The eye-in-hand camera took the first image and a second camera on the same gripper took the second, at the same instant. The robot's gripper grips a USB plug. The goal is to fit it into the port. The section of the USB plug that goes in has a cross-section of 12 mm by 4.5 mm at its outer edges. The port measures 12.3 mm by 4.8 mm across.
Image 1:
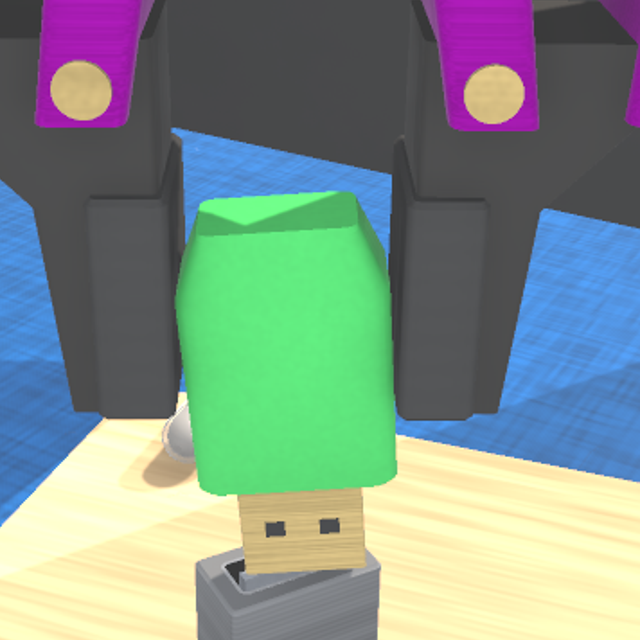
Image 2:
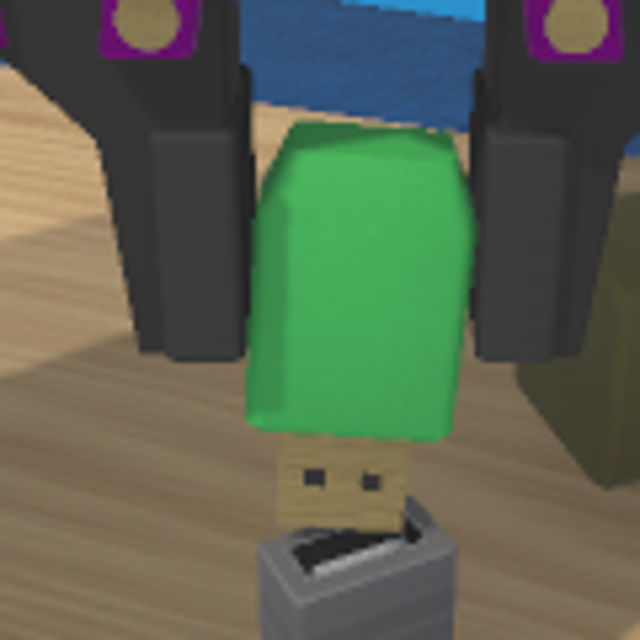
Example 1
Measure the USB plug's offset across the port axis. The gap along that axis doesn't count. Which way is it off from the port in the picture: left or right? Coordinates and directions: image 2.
Left
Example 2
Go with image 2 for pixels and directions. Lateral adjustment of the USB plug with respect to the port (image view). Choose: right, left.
Right
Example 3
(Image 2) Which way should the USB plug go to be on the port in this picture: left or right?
right
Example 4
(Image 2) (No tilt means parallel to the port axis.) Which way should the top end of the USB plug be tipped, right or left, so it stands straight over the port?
It should be tipped left.
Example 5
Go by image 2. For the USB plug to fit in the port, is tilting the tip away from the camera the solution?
Yes
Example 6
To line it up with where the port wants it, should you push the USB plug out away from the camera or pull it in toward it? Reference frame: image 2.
Pull in
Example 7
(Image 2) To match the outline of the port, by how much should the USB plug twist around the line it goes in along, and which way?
Anticlockwise, 28°.
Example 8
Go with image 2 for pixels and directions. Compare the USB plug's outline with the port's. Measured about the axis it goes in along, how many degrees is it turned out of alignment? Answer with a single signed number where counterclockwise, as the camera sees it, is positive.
-28 degrees
